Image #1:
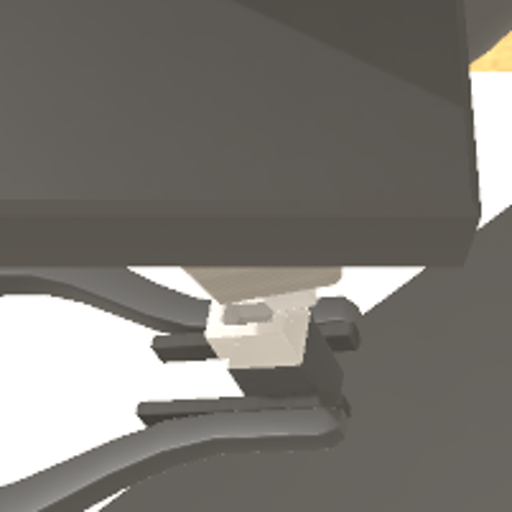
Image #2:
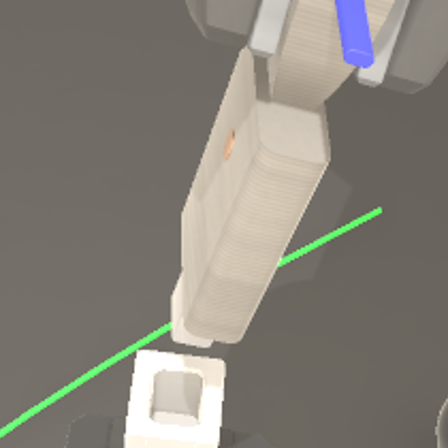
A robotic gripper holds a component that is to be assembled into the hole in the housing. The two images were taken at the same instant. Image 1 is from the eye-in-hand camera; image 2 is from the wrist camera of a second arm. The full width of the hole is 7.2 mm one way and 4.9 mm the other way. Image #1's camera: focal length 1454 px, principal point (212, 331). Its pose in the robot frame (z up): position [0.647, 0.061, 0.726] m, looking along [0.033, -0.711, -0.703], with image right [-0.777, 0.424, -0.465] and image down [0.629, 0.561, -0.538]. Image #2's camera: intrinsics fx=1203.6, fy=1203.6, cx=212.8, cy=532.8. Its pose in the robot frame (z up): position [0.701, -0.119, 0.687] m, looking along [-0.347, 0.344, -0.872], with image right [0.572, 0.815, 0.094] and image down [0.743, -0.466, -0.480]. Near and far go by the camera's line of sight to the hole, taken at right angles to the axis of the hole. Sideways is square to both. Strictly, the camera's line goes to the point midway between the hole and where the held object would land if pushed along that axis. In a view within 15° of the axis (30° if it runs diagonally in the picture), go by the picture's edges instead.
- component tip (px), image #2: (190, 322)
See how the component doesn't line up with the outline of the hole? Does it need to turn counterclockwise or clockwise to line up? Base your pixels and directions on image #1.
clockwise
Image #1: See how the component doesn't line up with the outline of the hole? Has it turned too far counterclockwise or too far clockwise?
counterclockwise
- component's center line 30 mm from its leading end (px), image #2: (297, 67)
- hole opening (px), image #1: (248, 307)
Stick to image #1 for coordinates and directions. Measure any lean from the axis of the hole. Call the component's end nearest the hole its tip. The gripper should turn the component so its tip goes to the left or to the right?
So the tip goes to the left.
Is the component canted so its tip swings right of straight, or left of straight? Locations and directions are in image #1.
Right
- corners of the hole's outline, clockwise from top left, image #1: (226, 294), (276, 290), (271, 321), (220, 324)
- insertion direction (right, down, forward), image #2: [-0.10, 0.58, 0.81]
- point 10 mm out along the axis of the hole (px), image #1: (221, 263)
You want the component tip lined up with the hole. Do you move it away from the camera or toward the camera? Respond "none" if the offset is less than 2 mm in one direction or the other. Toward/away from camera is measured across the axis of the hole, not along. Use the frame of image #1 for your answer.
away
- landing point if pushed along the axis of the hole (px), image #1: (301, 306)
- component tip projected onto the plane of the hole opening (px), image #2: (188, 341)
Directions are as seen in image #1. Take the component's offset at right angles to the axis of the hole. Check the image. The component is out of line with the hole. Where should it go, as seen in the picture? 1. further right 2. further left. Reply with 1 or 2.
2
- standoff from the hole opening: 3 mm
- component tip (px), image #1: (294, 295)
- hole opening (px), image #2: (176, 395)
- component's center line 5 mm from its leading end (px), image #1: (281, 279)
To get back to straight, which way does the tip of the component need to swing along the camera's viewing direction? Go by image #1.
Toward the camera
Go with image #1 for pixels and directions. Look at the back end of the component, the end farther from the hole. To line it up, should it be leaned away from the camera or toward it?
Away
